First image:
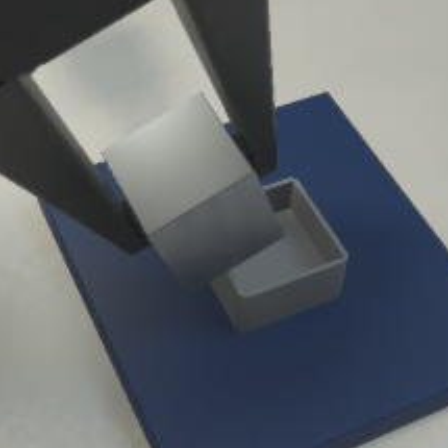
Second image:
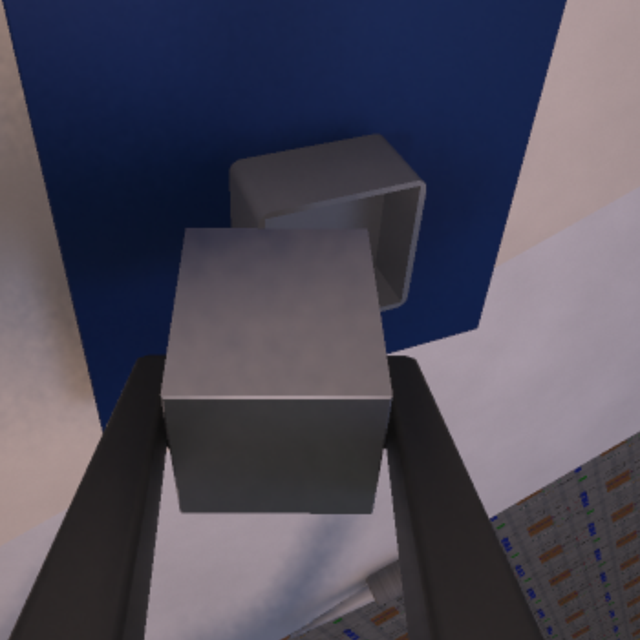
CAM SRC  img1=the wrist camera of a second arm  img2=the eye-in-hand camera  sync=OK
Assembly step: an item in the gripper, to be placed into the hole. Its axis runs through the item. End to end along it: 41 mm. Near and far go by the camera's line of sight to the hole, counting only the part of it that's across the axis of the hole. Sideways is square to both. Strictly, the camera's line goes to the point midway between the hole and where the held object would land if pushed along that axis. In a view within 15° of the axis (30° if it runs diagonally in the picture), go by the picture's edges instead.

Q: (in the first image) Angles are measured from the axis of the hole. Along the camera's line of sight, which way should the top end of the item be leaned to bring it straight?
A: Away from the camera
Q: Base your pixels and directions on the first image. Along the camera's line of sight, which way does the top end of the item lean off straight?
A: Toward the camera
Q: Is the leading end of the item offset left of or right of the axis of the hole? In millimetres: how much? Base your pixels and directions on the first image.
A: left, 19.3 mm
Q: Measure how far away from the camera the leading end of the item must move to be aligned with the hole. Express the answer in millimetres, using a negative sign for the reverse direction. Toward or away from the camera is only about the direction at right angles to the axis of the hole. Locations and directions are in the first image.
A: 4.6
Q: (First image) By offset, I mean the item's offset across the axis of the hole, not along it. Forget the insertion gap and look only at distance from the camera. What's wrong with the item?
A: Too close to the camera.
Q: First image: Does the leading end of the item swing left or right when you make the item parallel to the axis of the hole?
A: left
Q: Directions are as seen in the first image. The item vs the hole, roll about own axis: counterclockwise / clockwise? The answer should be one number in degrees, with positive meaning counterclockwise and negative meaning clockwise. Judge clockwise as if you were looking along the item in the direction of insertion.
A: 1
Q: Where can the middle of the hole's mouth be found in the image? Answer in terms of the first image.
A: [269, 234]
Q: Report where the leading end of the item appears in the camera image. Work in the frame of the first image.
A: [213, 225]
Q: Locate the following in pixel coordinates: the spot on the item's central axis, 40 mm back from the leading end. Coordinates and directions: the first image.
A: [176, 163]
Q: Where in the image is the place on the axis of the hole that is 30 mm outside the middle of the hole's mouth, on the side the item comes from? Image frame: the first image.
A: [276, 176]
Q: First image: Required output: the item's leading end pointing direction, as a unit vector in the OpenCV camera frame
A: [0.26, 0.48, 0.84]
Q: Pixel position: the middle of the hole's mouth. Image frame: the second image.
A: [339, 264]
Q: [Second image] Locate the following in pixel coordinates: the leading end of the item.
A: [276, 290]
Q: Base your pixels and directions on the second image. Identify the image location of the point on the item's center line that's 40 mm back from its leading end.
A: [276, 456]
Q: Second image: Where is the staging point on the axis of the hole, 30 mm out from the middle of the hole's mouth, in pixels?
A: [398, 357]
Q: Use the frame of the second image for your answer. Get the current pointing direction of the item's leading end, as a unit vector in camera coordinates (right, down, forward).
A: [0.00, -0.63, 0.77]
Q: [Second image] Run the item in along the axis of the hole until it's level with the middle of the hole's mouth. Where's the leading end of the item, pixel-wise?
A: [263, 266]
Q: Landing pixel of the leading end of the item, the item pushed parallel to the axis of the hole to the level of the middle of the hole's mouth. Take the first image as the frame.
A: [212, 241]
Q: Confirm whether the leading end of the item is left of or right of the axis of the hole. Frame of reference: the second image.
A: left
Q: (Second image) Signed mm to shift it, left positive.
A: -15.4 mm
